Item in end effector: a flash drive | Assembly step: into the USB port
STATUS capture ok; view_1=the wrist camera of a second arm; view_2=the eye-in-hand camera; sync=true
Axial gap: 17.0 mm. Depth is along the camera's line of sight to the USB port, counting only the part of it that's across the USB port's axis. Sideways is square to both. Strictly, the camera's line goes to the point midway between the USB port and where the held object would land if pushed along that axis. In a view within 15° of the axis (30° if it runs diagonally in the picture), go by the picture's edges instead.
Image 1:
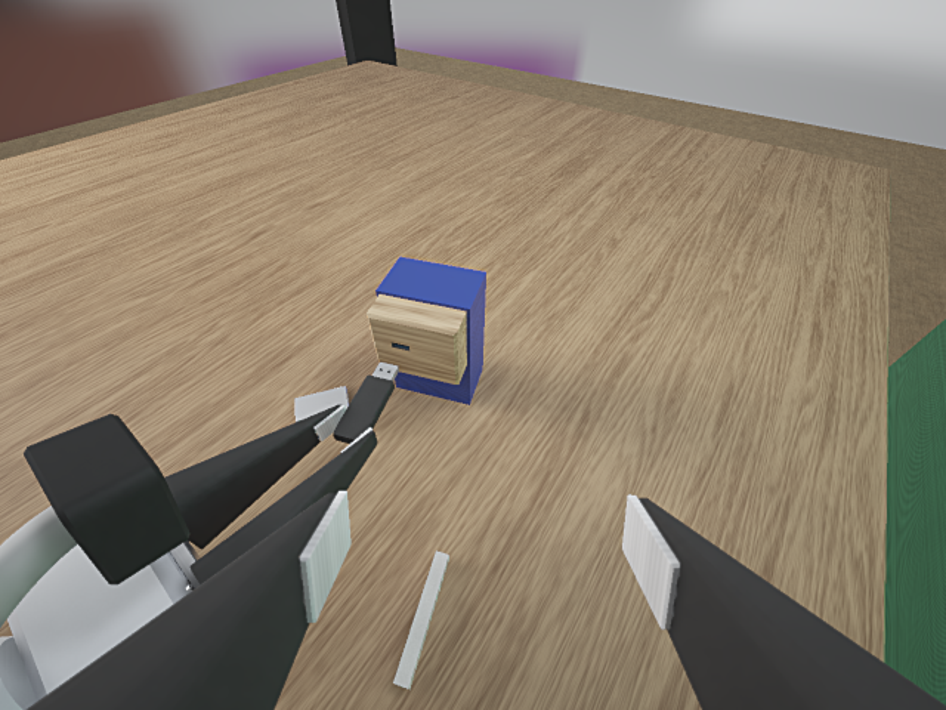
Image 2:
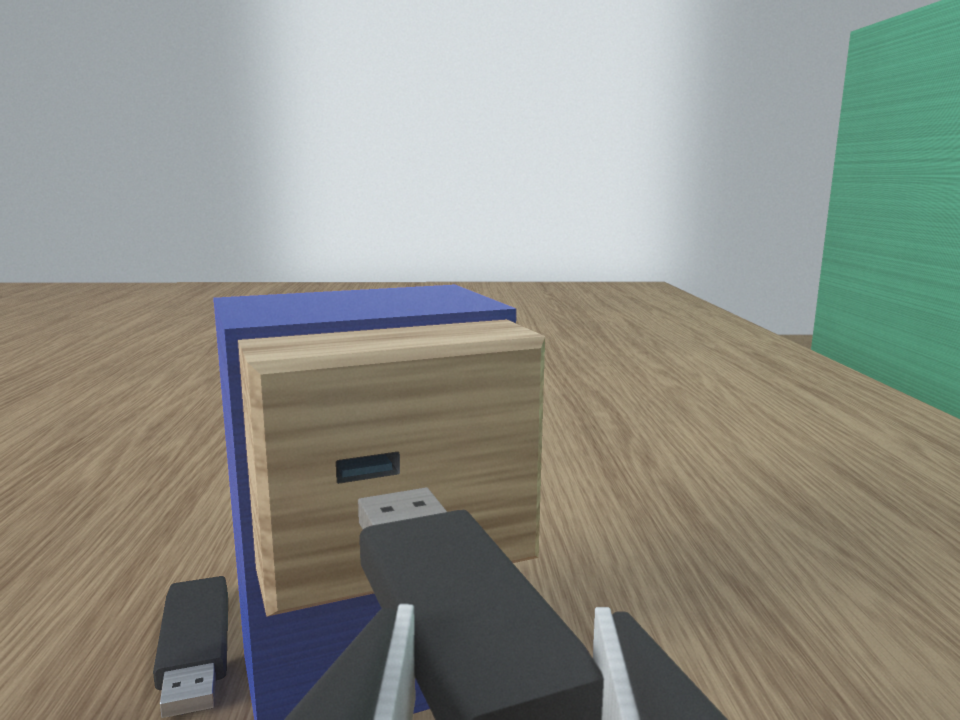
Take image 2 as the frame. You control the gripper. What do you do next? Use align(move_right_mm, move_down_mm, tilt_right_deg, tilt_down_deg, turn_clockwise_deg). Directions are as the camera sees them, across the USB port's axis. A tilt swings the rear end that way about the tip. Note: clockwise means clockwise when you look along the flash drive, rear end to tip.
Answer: align(0.0, 0.0, 0, 0, 0)
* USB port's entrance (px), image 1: [400, 346]
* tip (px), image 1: [389, 366]
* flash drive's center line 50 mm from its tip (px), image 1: [350, 435]
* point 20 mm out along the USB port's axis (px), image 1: [387, 369]
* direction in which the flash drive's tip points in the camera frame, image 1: [0.28, -0.71, 0.65]
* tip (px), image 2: [393, 504]
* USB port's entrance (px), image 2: [368, 467]
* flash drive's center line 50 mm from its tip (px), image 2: [525, 702]
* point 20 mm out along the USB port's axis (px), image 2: [398, 512]
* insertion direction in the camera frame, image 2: [-0.39, -0.23, 0.89]
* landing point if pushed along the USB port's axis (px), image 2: [368, 467]
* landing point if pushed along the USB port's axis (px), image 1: [400, 346]
